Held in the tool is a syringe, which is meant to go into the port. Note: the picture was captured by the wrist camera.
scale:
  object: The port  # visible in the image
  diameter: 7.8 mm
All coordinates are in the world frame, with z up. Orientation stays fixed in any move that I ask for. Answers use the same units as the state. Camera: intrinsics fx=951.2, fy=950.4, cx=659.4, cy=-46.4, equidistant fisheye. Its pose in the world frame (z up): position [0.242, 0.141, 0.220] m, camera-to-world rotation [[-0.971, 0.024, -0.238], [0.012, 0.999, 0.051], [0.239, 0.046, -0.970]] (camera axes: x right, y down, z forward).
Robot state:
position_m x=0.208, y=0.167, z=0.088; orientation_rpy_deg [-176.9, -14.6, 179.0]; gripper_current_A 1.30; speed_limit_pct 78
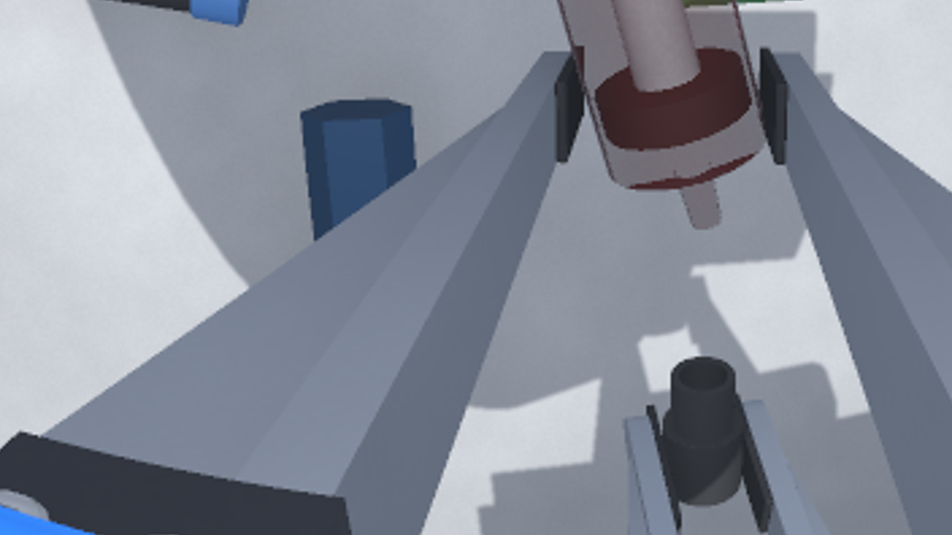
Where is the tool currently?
x=0.208, y=0.167, z=0.088
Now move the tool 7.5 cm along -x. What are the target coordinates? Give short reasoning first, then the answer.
Now at x=0.208, y=0.167, z=0.088
Move by x=-0.075, y=0.000, z=0.000
x: 0.208 - 0.075 = 0.133
y: 0.167 + 0.000 = 0.167
z: 0.088 + 0.000 = 0.088
Final answer: x=0.133, y=0.167, z=0.088
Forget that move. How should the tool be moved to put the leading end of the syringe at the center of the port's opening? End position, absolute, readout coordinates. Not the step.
x=0.208, y=0.195, z=0.085
